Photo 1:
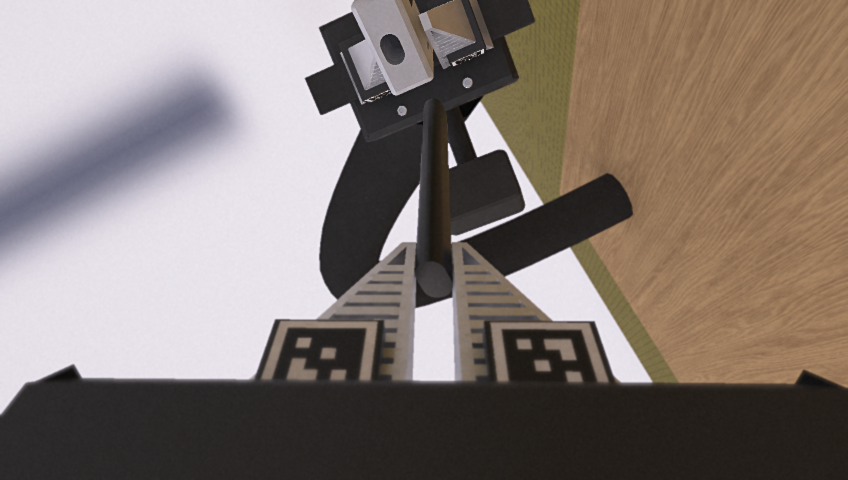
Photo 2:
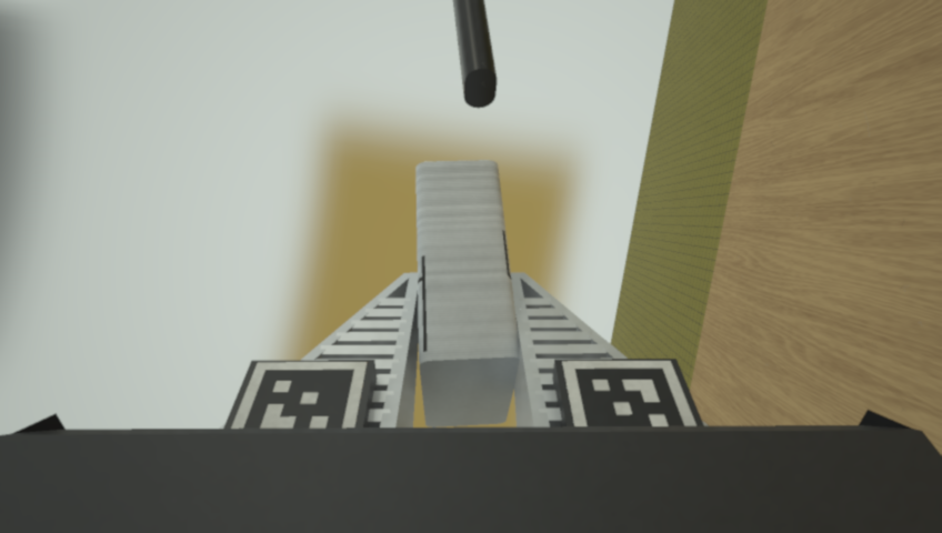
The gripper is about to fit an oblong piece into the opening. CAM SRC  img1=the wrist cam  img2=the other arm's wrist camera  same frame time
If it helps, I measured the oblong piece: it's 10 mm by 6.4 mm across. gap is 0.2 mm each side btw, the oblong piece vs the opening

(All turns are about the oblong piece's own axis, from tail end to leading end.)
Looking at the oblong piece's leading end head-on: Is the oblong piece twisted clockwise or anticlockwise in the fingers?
clockwise

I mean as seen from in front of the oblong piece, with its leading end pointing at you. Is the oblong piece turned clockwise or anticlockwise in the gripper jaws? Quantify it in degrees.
clockwise, 24°

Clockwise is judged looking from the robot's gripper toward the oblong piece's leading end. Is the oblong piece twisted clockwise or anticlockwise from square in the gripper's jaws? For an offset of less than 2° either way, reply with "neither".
anticlockwise

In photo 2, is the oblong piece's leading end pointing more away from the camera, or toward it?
toward

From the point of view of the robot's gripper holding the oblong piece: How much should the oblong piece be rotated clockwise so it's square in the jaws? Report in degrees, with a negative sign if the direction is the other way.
24
